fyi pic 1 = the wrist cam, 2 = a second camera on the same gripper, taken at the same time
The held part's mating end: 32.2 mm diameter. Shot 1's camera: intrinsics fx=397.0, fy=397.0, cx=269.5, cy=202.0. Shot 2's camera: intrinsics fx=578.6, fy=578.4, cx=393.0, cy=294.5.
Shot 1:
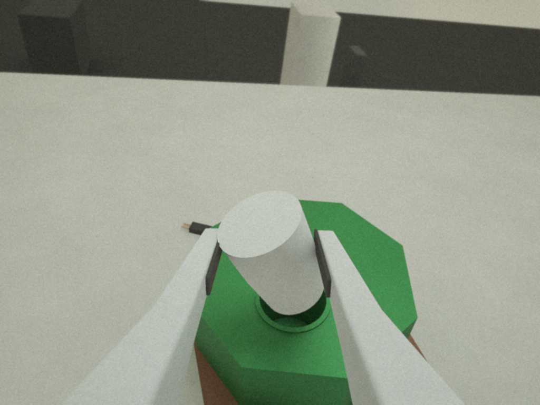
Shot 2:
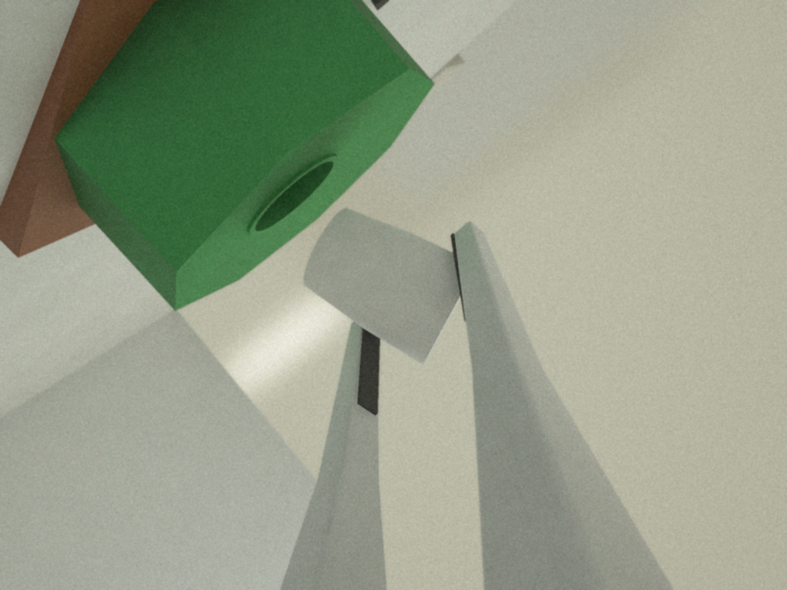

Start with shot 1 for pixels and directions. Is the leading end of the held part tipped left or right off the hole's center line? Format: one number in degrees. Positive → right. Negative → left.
21

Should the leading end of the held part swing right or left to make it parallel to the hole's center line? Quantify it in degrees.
left, 21°

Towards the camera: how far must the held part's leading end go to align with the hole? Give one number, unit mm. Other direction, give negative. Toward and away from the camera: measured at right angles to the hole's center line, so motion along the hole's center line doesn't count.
-8.5

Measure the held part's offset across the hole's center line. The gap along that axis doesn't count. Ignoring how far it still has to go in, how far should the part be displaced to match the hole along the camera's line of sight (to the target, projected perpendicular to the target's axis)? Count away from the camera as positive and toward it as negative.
+8.5 mm
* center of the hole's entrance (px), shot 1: [292, 297]
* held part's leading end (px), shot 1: [294, 287]
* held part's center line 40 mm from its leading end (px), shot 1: [261, 226]
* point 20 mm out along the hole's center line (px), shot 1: [295, 271]
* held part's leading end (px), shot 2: [327, 247]
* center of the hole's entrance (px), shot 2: [295, 196]
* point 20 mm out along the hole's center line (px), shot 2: [337, 243]
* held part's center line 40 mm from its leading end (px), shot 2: [442, 310]
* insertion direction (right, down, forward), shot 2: [-0.67, -0.75, -0.04]
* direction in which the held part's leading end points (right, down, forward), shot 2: [-0.87, -0.48, 0.11]
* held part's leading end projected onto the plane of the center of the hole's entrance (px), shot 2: [284, 199]
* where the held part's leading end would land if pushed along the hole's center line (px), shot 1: [292, 312]

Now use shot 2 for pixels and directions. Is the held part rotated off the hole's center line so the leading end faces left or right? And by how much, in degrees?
left, 19°

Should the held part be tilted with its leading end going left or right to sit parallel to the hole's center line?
right
